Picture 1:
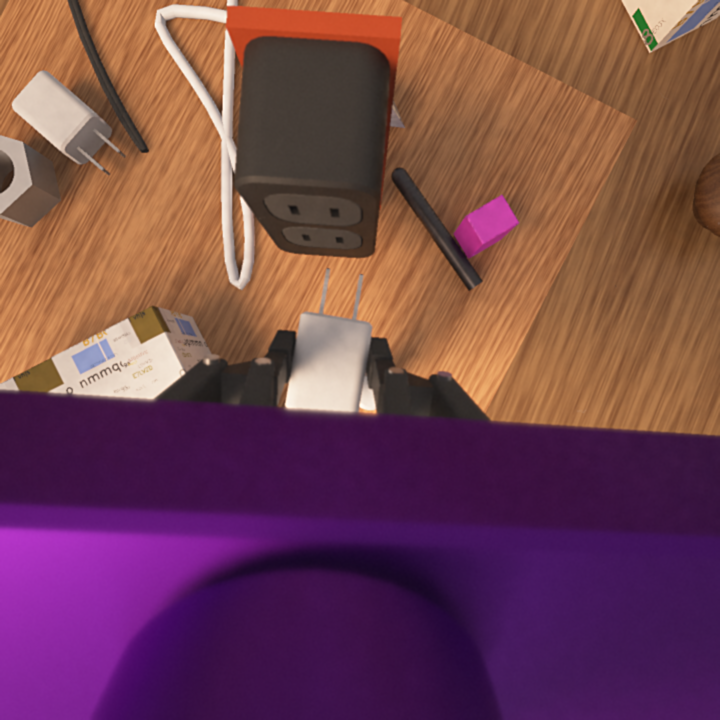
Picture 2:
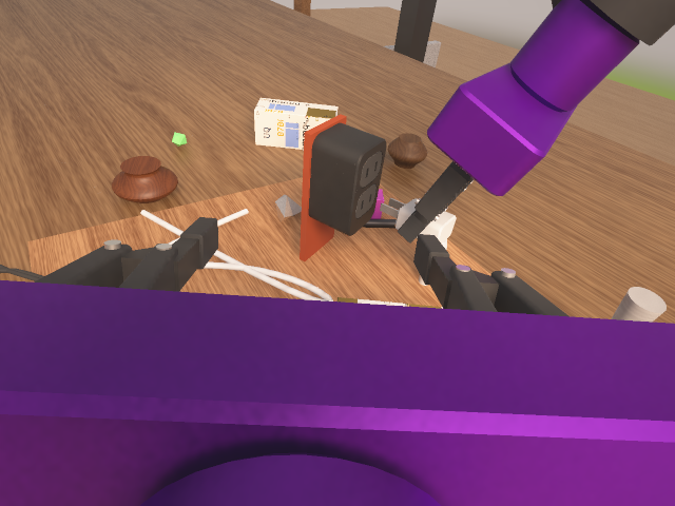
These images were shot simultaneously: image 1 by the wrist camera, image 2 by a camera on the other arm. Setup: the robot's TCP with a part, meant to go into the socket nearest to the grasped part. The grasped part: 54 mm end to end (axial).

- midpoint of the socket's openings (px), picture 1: (323, 239)
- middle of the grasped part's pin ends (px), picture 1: (344, 273)
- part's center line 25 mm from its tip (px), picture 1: (334, 336)
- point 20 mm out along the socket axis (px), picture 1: (319, 291)
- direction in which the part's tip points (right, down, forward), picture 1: [0.16, -0.99, 0.05]
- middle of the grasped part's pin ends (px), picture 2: (385, 203)
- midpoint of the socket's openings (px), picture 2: (366, 201)
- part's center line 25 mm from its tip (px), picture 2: (412, 216)
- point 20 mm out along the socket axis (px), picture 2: (388, 211)
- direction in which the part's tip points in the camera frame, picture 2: [-0.79, -0.43, 0.44]
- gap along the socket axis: 12.0 mm
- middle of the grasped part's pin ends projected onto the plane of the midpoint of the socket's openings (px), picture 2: (371, 198)
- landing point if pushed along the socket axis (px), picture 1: (347, 241)
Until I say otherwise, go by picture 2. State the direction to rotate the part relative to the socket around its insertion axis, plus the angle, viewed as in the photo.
counterclockwise, 4°
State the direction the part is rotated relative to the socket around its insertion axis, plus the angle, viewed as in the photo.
clockwise, 4°
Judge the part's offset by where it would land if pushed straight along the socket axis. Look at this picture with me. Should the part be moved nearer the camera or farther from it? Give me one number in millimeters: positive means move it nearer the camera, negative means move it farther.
+8.3 mm
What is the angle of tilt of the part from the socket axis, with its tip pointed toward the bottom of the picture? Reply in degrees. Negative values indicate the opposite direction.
-1
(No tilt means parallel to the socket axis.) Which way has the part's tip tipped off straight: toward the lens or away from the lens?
Away from the lens, by 5°.
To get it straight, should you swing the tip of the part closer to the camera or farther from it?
closer
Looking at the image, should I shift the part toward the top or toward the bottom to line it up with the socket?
Shift it toward the bottom of the image.
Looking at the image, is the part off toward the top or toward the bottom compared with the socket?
It's off toward the top of the image.
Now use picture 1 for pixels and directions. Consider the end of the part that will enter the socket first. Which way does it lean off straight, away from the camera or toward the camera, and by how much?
Away from the camera, 2°
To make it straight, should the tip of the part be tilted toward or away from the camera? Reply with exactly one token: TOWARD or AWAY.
TOWARD
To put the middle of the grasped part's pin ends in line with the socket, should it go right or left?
left
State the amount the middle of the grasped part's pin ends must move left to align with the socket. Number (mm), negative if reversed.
9.2
